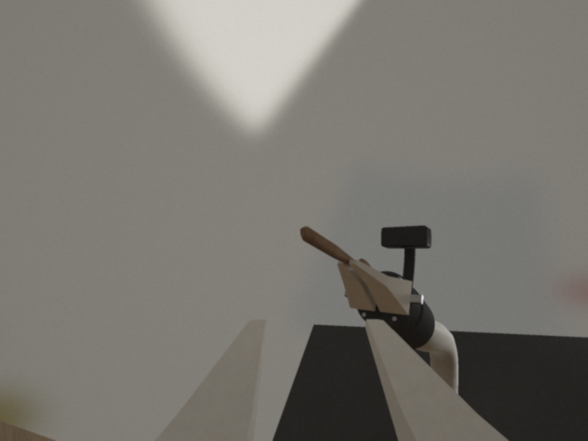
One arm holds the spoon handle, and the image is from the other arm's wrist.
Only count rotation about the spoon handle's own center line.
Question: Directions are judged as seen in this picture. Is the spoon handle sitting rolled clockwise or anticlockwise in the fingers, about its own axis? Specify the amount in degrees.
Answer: Anticlockwise, 21 degrees
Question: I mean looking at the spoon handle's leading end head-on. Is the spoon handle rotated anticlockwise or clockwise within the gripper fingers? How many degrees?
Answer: Anticlockwise, 21 degrees
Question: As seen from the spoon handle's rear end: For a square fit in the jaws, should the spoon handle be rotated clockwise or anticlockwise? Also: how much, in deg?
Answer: Anticlockwise, 21 degrees
